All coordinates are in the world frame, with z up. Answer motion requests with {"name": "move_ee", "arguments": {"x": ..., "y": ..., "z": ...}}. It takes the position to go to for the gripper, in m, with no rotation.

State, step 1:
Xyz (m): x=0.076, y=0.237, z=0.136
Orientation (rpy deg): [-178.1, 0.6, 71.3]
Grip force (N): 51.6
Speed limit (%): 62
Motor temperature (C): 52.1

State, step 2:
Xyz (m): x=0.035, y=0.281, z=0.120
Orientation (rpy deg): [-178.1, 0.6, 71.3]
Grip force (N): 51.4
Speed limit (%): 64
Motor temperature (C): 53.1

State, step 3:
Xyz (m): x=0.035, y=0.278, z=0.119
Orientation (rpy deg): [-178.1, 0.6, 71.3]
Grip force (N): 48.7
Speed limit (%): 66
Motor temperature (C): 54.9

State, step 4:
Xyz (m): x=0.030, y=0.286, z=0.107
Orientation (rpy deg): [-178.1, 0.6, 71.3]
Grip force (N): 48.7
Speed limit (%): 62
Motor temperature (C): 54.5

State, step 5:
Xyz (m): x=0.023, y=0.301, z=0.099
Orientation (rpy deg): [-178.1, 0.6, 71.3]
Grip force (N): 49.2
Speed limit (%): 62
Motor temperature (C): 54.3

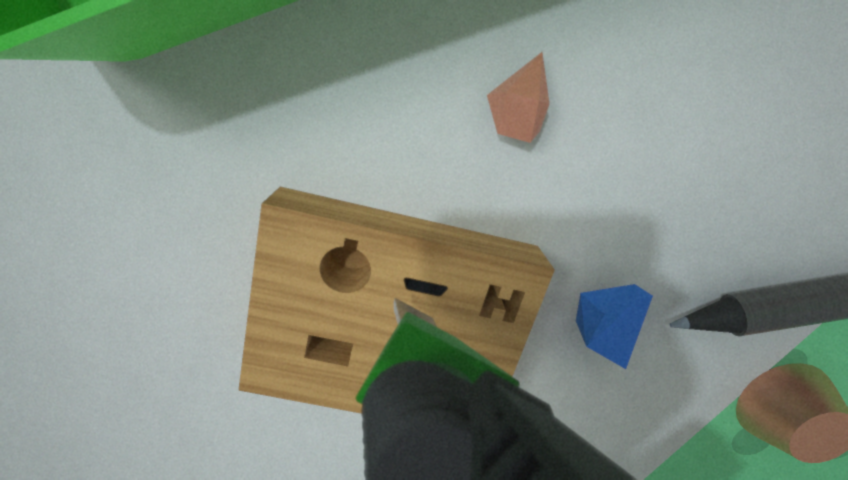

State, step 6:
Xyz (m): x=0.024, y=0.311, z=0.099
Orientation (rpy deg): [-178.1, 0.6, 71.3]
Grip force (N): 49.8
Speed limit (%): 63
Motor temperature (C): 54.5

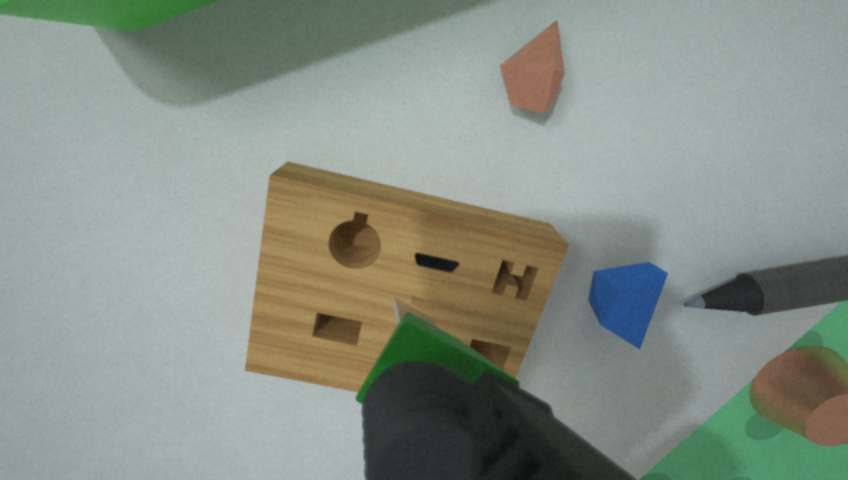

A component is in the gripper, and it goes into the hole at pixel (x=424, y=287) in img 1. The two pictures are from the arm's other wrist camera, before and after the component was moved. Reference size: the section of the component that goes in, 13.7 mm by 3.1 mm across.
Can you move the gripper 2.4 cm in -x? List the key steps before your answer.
Now at x=0.024, y=0.311, z=0.099
Move by x=-0.024, y=0.000, z=0.000
x: 0.024 - 0.024 = 0.000
y: 0.311 + 0.000 = 0.311
z: 0.099 + 0.000 = 0.099
Answer: {"name": "move_ee", "arguments": {"x": 0.000, "y": 0.311, "z": 0.099}}
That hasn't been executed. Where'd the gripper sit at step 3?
x=0.035, y=0.278, z=0.119
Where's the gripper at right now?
x=0.024, y=0.311, z=0.099
